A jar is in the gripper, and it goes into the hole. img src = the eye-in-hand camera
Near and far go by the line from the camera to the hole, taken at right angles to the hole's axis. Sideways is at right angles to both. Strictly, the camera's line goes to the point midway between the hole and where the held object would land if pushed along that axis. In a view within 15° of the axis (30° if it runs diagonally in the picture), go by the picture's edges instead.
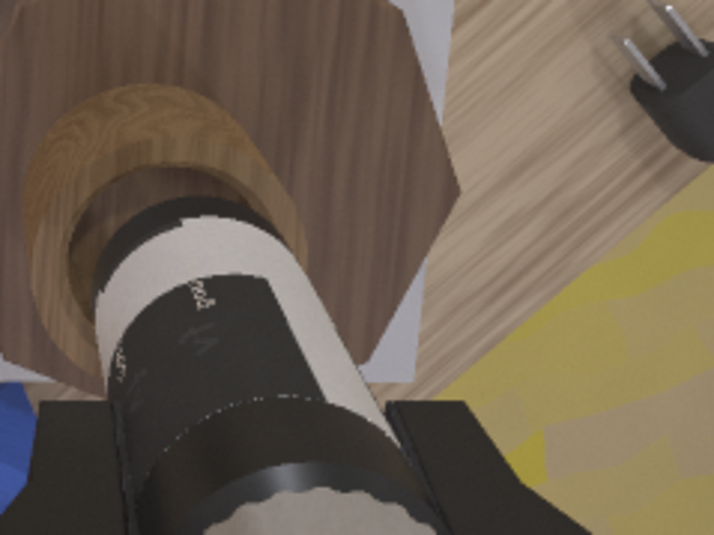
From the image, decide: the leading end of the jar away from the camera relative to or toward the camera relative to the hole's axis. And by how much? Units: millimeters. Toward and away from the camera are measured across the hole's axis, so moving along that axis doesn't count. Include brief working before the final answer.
Leading end at (192, 284), hole at (169, 268)
Gap along the axis ≈ 10.3 mm
Pushed straight in, it lands at (175, 243)
Its miss has a component of 20.5 px toward the camera
Scale that way ≈ 5.55 px/mm
Offset = 20.5 / 5.55 = 3.7 mm
Final answer: Toward, 3.7 mm
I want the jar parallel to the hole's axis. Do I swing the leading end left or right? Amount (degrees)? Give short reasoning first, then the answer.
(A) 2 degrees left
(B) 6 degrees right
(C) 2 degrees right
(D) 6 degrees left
Leading end at (192, 284)
30 mm back along its center line: (250, 447)
If it were straight, that would be at (258, 447)
The difference has a component of 7.5 px left
At about 8.32 px/mm, that's 7.5 / 8.32 = 0.9 mm
Its rear end leans asin(0.9 / 30) = 2° that way, so its leading end points right
Final answer: A
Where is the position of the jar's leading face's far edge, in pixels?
(222, 360)
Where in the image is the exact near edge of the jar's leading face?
(161, 206)
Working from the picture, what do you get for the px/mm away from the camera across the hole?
5.5
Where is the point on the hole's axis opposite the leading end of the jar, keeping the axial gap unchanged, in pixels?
(185, 310)
